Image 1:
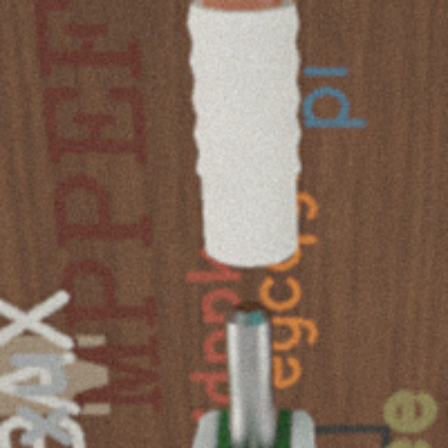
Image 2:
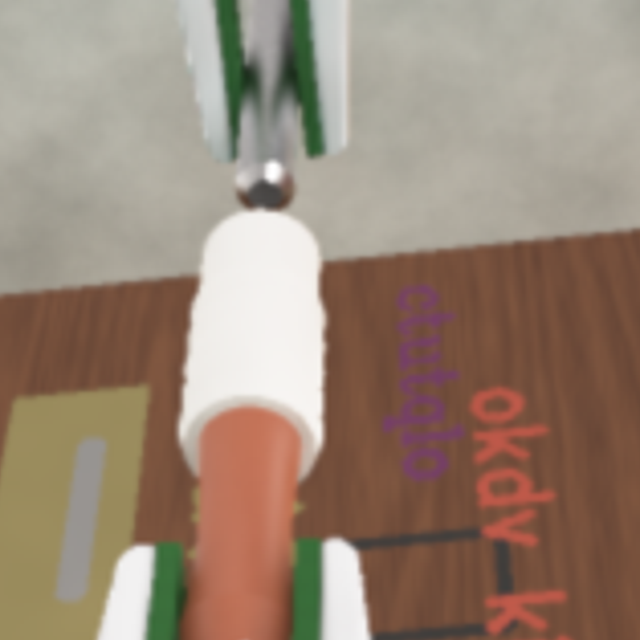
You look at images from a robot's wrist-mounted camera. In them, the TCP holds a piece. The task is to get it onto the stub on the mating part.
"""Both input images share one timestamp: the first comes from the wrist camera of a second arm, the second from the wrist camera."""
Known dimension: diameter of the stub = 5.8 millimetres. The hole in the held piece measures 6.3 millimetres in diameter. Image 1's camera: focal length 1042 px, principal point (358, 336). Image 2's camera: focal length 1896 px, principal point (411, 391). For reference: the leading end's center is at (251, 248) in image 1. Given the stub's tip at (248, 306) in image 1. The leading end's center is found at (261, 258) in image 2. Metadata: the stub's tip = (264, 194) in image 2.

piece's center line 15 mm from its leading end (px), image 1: (247, 126)
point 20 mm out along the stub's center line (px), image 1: (241, 146)
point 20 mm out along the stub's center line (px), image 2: (257, 313)
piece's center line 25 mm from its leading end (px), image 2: (251, 421)
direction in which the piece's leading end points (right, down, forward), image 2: [-0.03, -0.60, 0.80]
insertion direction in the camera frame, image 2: [-0.03, -0.60, 0.80]
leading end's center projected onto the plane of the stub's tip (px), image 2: (263, 222)
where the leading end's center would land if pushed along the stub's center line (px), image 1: (253, 295)

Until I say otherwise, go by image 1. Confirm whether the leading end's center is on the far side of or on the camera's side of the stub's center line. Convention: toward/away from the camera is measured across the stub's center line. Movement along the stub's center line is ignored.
far side

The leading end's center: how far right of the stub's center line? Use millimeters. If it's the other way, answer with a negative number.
0.7

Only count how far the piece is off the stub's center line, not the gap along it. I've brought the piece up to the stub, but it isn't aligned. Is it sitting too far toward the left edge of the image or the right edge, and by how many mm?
The right edge, 0.7 mm
